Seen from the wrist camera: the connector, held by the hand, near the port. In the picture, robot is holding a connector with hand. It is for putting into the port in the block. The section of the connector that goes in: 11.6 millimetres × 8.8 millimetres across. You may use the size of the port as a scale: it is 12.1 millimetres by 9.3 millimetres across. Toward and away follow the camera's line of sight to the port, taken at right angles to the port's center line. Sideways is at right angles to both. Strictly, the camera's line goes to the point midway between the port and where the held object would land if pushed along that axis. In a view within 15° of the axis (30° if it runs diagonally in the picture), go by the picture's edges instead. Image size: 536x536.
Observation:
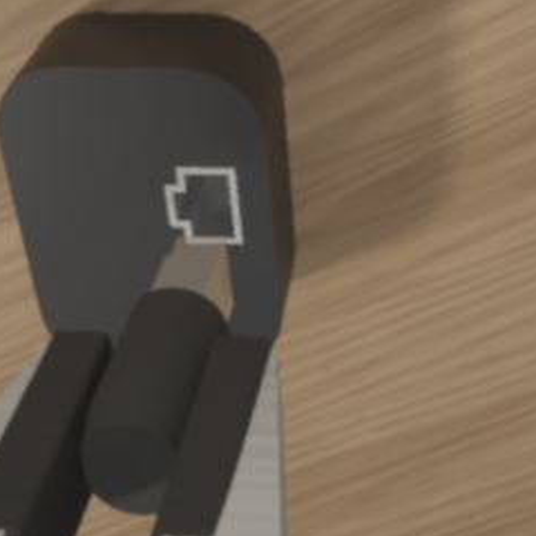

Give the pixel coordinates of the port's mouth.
[209, 206]
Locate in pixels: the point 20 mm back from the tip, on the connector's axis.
[173, 359]
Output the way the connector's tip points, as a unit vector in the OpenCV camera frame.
[0.05, -0.59, 0.81]
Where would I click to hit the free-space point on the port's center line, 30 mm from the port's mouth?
[171, 320]
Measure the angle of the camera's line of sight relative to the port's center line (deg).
34
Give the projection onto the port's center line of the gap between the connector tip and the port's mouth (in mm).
22
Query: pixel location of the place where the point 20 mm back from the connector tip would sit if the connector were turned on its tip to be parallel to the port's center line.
[178, 358]
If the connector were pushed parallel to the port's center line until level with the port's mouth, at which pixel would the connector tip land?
[231, 191]
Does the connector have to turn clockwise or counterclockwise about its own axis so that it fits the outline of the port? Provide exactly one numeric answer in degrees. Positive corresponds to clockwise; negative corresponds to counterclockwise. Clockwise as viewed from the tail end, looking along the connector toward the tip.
0
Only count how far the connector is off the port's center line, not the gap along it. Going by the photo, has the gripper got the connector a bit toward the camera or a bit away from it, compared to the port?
A bit toward the camera, 4 mm.
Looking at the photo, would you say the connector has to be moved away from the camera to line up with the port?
Yes
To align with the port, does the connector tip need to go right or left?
left
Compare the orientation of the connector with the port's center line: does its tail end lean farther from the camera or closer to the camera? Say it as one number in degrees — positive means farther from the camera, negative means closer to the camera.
1
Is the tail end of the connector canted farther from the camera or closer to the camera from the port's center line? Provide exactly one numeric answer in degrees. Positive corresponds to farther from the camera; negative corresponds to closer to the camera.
1
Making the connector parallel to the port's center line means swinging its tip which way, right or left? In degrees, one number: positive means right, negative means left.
-2
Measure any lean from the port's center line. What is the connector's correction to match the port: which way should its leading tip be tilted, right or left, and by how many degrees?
Left, 2 degrees
